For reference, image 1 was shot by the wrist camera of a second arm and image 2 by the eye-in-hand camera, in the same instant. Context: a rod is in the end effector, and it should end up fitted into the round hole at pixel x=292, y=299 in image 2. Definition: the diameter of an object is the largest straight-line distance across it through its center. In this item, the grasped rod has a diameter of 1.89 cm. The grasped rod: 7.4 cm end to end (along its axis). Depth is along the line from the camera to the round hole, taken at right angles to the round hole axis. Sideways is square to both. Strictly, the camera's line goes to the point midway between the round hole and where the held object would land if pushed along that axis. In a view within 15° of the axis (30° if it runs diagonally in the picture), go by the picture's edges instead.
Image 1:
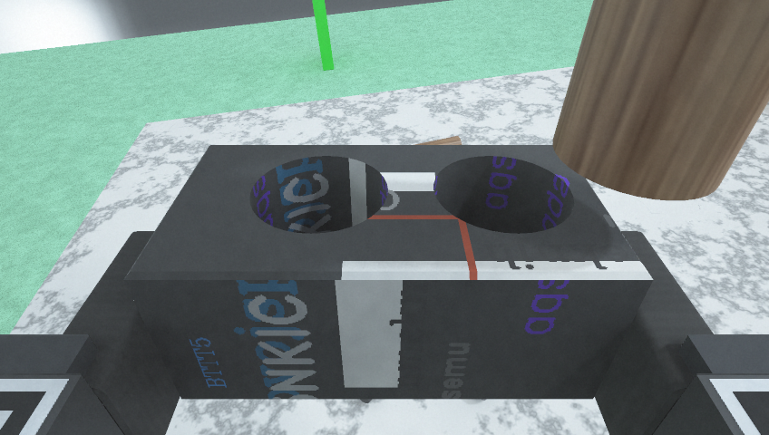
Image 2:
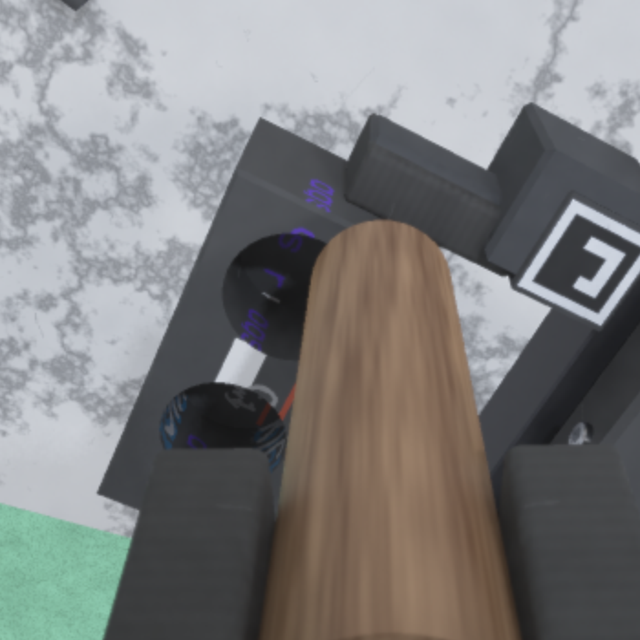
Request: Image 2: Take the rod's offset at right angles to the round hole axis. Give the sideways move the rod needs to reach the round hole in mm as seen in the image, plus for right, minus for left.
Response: -12.2 mm
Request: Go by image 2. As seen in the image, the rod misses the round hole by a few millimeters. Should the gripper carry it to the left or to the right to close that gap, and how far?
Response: To the left, 12.2 mm
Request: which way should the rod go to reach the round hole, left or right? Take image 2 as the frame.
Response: left
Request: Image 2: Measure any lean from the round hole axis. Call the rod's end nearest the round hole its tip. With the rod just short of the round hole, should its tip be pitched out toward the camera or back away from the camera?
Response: Out toward the camera
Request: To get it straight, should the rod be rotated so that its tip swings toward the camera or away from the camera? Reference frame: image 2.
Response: Toward the camera
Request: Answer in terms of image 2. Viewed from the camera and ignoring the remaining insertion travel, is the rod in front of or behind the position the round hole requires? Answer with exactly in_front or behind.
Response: in_front
